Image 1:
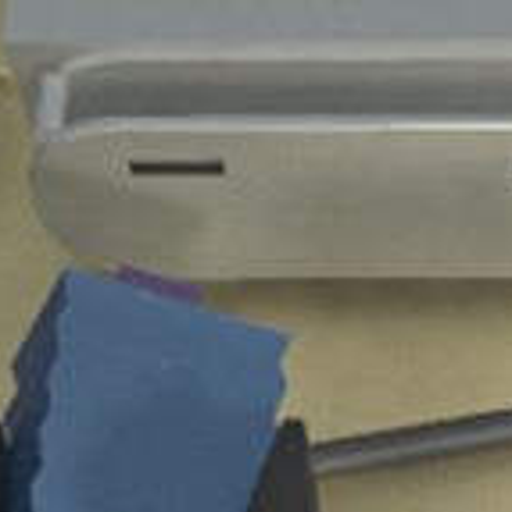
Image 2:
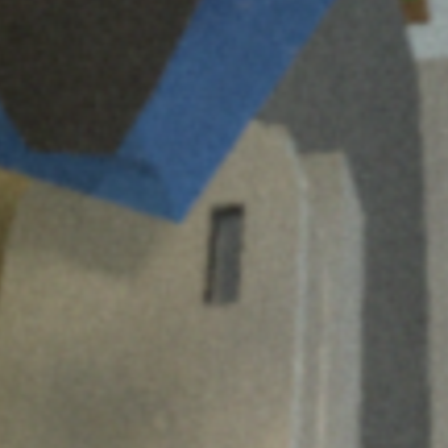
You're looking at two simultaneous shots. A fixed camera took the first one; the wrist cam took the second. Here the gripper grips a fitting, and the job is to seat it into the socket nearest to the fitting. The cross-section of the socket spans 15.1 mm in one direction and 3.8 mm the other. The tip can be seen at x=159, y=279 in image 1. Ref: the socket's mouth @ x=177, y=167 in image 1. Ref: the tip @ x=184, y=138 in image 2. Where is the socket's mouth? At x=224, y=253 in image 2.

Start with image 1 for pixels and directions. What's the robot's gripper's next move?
Swing the fitting's tail end 2° right, pivoting on its tip. Roll it 27° counterclockwise, as seen from its tail end. Move the fitting 1.2 mm right and 1.1 mm away from the camera. Then push it straight in.

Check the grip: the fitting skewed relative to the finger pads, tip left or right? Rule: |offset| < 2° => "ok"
ok

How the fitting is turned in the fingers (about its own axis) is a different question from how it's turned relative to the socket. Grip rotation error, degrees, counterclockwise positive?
-31°

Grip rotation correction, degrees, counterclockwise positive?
+31°
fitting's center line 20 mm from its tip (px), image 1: x=146, y=383
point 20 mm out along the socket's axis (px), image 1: x=168, y=268
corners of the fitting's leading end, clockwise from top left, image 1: x=123, y=264, x=200, y=287, x=196, y=294, x=118, y=271
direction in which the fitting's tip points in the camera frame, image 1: [0.05, -0.92, 0.40]
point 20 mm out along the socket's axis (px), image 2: x=180, y=162
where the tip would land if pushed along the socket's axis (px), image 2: x=234, y=246
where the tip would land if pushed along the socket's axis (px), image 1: x=169, y=162
